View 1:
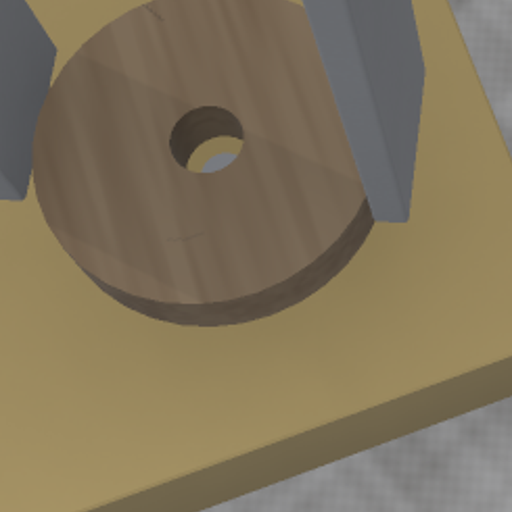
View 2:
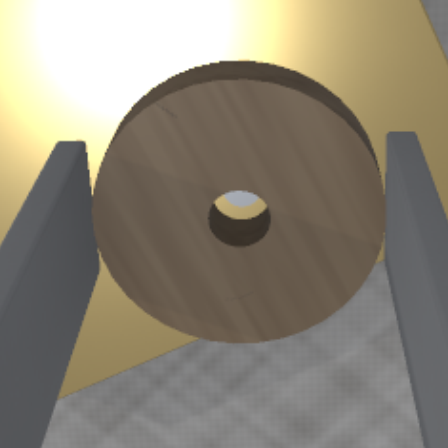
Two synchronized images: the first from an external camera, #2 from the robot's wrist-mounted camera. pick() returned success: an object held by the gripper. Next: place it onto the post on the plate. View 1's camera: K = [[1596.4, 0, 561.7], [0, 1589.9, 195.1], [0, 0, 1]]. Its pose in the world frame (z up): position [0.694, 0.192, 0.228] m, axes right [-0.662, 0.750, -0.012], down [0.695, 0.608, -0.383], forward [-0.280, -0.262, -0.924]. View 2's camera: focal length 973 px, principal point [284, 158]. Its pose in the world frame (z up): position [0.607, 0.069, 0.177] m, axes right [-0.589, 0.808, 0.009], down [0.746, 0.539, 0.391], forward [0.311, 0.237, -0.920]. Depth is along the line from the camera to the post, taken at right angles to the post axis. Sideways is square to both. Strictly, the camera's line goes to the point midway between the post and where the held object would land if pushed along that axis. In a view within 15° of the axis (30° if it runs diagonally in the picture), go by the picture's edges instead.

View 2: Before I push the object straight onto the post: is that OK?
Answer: Yes. It's lined up and straight, so guide it straight on.
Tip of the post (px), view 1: [224, 174]
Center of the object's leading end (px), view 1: [222, 168]
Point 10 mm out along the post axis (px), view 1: [207, 142]
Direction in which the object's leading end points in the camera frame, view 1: [0.01, 0.38, 0.92]
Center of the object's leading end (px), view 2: [241, 192]
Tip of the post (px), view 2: [241, 189]
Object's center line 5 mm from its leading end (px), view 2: [240, 206]
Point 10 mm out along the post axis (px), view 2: [239, 217]
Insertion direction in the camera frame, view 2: [-0.01, -0.39, 0.92]
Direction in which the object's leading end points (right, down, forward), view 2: [-0.01, -0.39, 0.92]
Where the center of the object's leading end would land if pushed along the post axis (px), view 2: [241, 188]
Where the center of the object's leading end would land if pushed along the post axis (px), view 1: [224, 173]
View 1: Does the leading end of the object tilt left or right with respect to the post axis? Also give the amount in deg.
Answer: 0°
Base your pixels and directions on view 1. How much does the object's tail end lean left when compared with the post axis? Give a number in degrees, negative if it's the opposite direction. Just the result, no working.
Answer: 0
